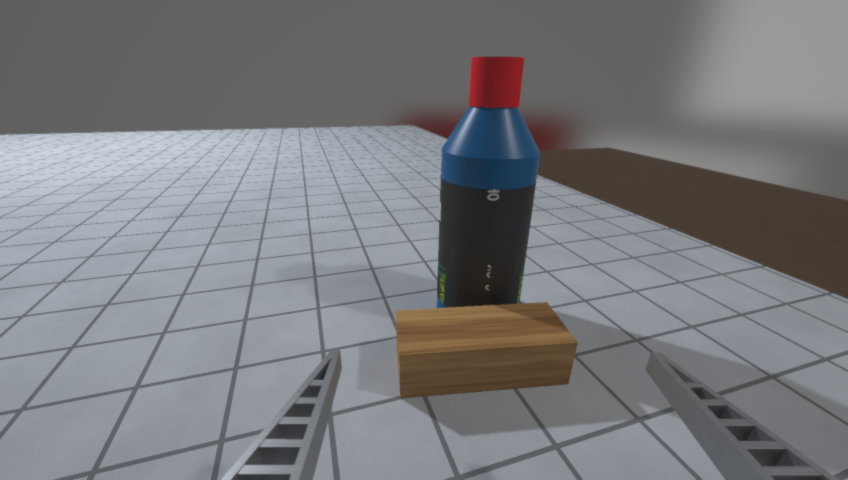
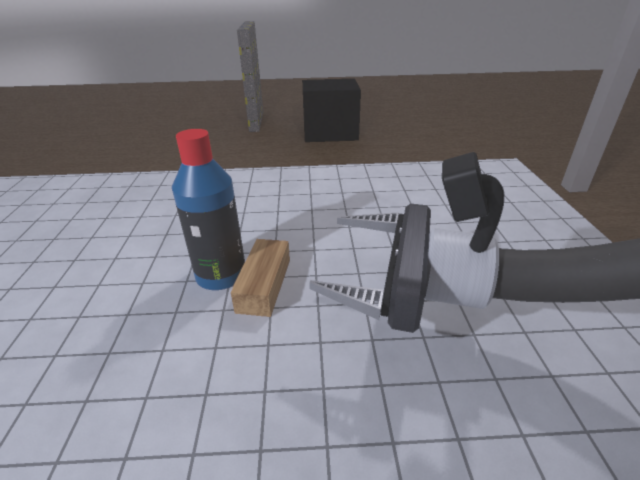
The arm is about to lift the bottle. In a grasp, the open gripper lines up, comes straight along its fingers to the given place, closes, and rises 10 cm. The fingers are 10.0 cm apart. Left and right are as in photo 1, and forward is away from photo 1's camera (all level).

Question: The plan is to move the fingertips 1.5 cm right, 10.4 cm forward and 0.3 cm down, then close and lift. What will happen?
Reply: It slips out as the fingers close.

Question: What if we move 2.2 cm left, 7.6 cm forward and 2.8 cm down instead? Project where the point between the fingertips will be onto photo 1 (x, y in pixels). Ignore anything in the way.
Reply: [425, 302]

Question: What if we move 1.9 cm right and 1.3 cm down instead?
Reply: [547, 391]

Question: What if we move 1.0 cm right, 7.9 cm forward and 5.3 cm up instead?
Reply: [498, 150]

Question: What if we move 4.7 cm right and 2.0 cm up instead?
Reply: [656, 311]

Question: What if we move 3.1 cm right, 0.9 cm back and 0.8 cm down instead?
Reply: [597, 401]

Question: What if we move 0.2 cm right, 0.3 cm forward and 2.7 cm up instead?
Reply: [510, 283]

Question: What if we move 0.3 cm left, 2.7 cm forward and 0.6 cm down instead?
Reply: [475, 324]
